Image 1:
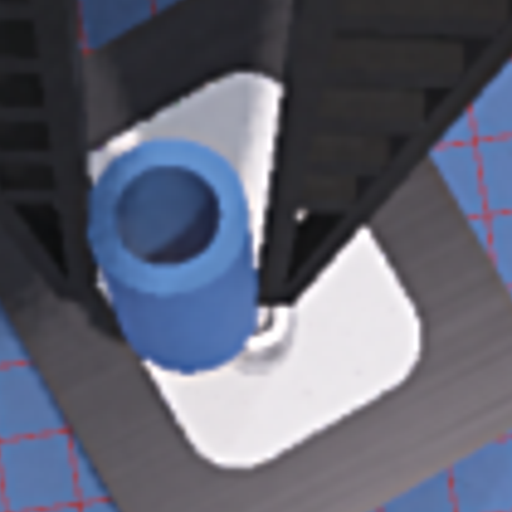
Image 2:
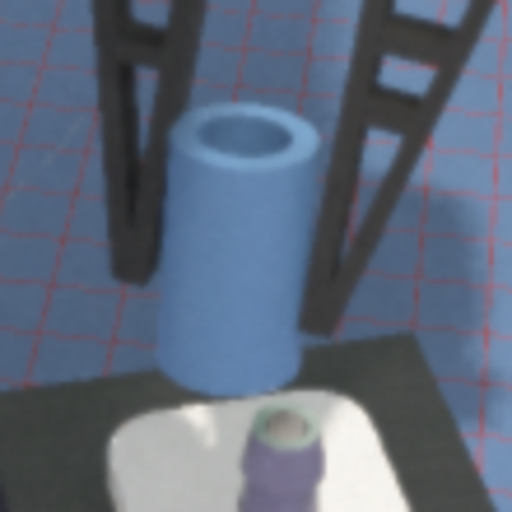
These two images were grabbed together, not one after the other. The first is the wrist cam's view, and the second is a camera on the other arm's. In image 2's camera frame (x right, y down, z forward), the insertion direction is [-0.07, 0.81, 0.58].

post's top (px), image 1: (255, 314)
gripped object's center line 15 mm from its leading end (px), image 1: (178, 258)
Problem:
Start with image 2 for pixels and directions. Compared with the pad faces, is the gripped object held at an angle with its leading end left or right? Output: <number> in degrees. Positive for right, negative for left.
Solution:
5
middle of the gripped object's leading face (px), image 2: (227, 360)
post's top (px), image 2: (286, 425)
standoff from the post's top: 7.4 mm
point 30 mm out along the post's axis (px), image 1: (253, 276)
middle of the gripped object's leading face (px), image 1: (190, 306)
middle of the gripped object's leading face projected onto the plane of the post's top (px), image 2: (224, 411)
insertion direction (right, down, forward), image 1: [0.03, -0.02, 1.00]
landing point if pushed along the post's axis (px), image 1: (192, 315)
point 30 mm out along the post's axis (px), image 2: (305, 208)
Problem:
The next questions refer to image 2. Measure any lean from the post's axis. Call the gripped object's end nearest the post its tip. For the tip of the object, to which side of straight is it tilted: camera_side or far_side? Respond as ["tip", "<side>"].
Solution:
["tip", "camera_side"]
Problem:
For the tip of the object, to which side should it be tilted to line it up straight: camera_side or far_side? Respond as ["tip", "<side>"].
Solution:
["tip", "far_side"]
